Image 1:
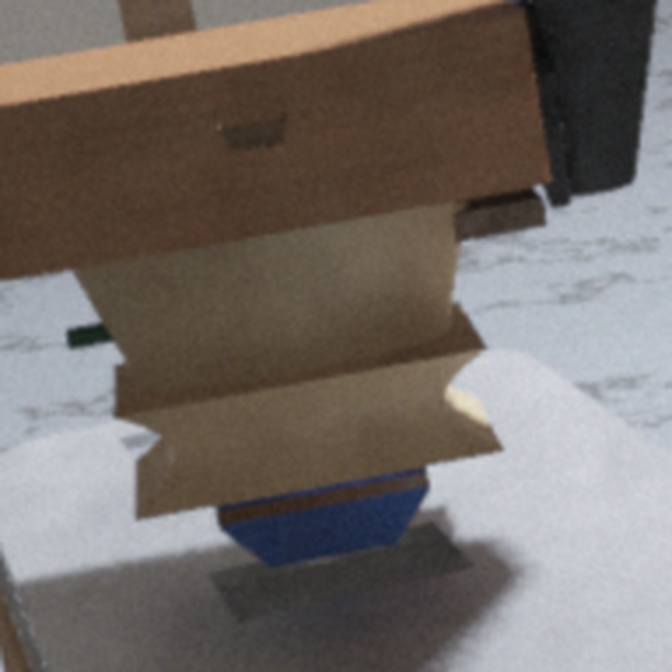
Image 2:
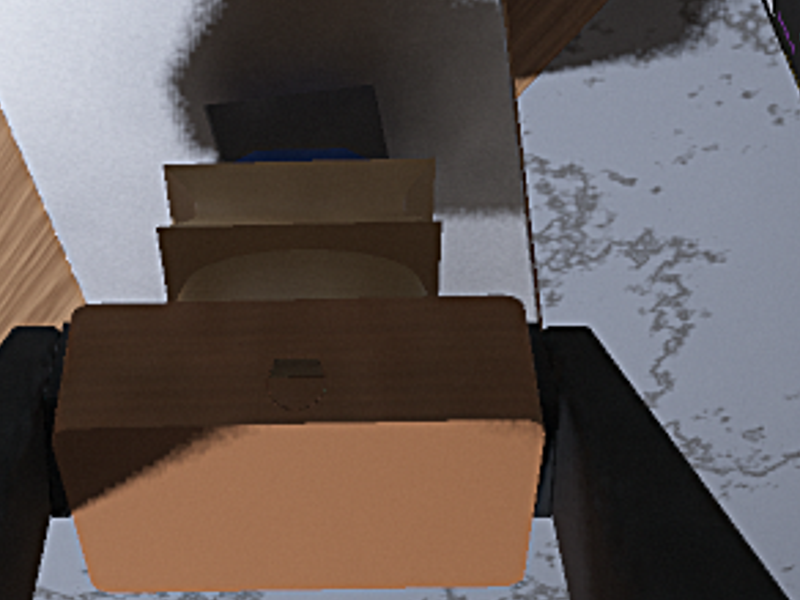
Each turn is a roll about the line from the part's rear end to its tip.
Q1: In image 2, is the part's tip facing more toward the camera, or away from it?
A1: Away
